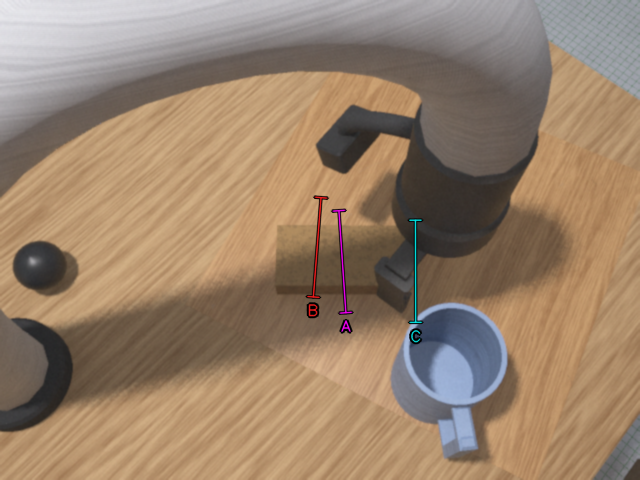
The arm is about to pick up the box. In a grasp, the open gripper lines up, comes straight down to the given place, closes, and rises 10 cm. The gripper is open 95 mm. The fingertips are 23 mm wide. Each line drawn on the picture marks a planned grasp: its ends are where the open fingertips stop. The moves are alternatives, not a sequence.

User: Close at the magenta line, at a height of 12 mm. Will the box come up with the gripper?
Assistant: Yes.

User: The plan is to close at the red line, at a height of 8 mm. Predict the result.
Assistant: It's held firmly, and lifts cleanly.
